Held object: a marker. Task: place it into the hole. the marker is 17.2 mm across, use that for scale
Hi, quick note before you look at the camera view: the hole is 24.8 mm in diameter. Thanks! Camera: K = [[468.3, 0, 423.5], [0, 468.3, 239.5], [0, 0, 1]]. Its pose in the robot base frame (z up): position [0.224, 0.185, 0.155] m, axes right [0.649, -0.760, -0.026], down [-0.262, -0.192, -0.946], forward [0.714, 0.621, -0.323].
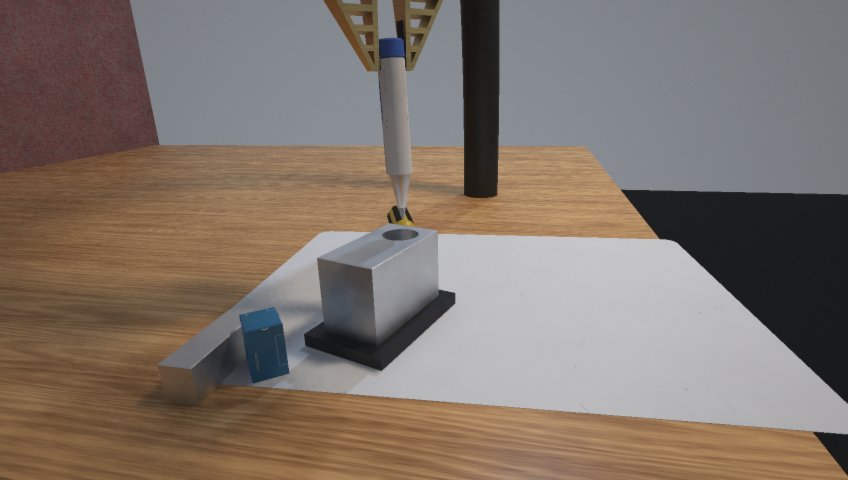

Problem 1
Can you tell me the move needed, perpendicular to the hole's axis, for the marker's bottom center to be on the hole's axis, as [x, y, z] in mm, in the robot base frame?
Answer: [-4.9, -1.7, 0.0]

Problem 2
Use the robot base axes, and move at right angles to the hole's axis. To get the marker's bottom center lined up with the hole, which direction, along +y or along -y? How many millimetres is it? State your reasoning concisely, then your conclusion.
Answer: Move right ≈ -2.1 mm, along [0.69, -0.72, 0.00]
Move farther from the camera ≈ -4.7 mm, along [0.72, 0.69, 0.00]
y: -2.1 × -0.72 + -4.7 × 0.69 = -1.7 mm
Answer: -y, 1.7 mm

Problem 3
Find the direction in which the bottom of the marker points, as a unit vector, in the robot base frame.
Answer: [-0.02, -0.07, -1.00]

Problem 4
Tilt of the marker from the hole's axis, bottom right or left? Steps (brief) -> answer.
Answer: Bottom at x=402, y=218
50 mm back along its center line: x=397, y=142
If it were straight, that would be at x=399, y=143
The difference has a component of 2.6 px left
At about 1.56 px/mm, that's 2.6 / 1.56 = 1.7 mm
Its top leans asin(1.7 / 50) = 2° that way, so its bottom points right
Answer: Right

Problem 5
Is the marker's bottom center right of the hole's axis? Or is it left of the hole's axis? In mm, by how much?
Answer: Right, 2.1 mm

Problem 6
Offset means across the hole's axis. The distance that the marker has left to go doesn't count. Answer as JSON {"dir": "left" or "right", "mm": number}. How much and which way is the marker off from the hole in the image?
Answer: {"dir": "right", "mm": 2.1}

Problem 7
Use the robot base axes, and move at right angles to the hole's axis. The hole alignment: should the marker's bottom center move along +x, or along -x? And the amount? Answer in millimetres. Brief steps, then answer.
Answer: Move right ≈ -2.1 mm, along [0.69, -0.72, 0.00]
Move farther from the camera ≈ -4.7 mm, along [0.72, 0.69, 0.00]
x: -2.1 × 0.69 + -4.7 × 0.72 = -4.8 mm
Answer: -x, 4.8 mm

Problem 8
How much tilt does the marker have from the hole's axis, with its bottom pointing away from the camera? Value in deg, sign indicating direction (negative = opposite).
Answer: -4

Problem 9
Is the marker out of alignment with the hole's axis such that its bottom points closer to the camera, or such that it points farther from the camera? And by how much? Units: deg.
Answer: Closer, 4°

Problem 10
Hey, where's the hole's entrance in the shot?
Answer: x=400, y=234

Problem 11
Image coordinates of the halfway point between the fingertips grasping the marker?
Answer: x=390, y=70

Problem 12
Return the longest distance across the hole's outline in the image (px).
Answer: 37 px

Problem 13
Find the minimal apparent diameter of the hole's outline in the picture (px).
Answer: 11 px

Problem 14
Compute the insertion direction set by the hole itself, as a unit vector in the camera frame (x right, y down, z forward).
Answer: [0.03, 0.95, 0.32]

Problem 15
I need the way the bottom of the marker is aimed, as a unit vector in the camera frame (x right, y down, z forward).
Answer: [0.06, 0.96, 0.26]

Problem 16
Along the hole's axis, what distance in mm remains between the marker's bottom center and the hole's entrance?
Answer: 9.8 mm

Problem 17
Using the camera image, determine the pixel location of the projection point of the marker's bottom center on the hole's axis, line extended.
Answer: x=399, y=220

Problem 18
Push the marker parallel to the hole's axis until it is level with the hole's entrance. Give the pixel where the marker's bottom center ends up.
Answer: x=403, y=232
